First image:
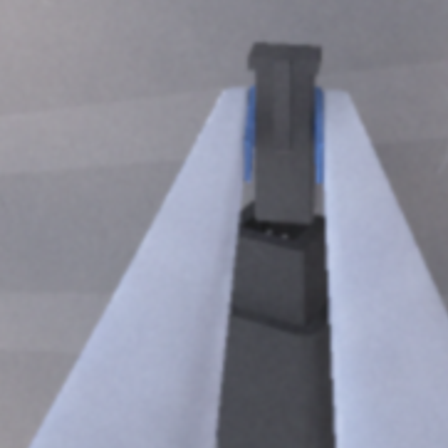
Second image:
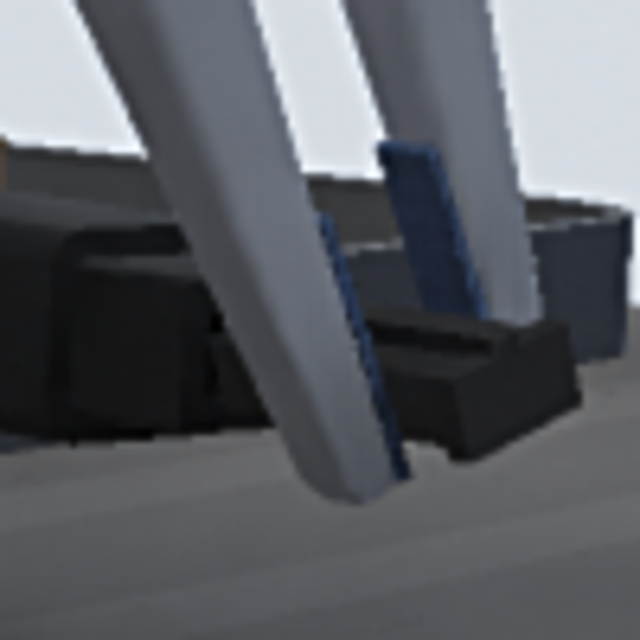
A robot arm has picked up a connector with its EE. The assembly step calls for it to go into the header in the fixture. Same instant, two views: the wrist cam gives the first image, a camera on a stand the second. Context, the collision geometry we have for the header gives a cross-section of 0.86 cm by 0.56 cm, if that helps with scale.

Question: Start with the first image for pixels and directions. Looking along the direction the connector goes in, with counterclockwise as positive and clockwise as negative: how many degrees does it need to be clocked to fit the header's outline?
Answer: -19°
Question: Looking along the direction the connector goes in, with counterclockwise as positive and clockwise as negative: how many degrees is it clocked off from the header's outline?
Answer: 19°
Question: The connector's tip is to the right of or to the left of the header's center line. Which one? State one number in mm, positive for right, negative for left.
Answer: 1.3
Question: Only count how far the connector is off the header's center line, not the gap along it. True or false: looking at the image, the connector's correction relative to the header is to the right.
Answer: False
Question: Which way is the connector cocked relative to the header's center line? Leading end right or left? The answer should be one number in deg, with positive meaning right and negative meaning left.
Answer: -2
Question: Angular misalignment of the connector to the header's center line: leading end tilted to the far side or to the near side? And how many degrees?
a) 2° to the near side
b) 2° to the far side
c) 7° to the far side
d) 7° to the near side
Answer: b
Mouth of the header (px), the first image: [276, 224]
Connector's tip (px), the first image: [285, 213]
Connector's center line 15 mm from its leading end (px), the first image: [285, 110]
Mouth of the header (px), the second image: [257, 352]
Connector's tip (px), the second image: [261, 352]
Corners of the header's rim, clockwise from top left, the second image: [210, 311], [308, 305], [303, 392], [205, 400]
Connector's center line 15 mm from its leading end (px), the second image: [422, 377]
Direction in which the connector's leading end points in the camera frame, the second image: [-0.56, -0.18, 0.81]
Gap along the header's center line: 2.1 mm
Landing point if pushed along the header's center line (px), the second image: [238, 348]
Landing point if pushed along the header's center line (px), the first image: [286, 228]
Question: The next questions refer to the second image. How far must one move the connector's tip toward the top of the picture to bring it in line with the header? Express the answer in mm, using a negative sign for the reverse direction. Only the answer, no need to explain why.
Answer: -0.1
